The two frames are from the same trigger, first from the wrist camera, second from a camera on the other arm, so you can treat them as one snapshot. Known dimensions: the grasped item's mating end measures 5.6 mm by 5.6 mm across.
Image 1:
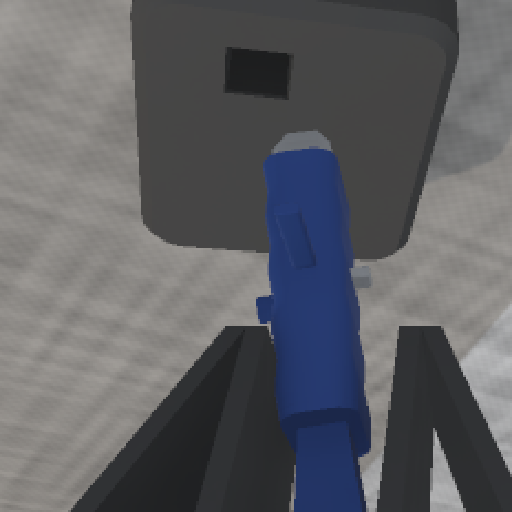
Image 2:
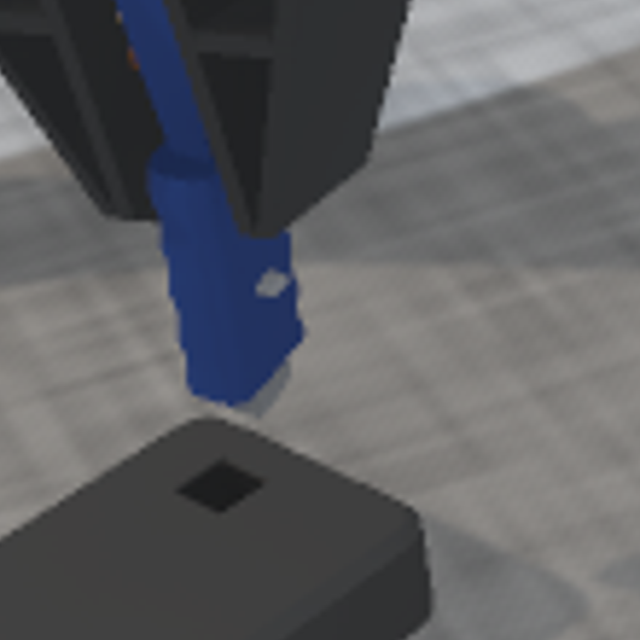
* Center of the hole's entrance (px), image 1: (258, 73)
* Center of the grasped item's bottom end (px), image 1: (304, 140)
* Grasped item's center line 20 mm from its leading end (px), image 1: (318, 317)
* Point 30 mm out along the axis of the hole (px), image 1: (237, 313)
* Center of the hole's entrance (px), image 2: (221, 485)
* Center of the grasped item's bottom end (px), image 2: (255, 405)
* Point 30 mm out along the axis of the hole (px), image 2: (168, 225)
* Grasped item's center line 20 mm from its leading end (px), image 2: (226, 242)
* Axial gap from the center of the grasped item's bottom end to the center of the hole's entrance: 10.5 mm
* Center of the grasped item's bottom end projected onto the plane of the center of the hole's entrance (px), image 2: (272, 492)
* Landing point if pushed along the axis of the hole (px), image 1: (307, 65)
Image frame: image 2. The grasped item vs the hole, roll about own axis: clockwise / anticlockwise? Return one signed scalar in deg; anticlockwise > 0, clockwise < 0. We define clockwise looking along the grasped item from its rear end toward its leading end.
+14.2
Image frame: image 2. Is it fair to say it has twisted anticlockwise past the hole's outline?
Yes
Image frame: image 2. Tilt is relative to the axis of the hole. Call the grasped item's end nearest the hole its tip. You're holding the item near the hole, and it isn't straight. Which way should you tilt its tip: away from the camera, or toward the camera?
toward
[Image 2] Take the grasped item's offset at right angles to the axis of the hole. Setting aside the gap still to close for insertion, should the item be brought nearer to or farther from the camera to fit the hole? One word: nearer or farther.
farther
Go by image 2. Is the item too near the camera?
Yes
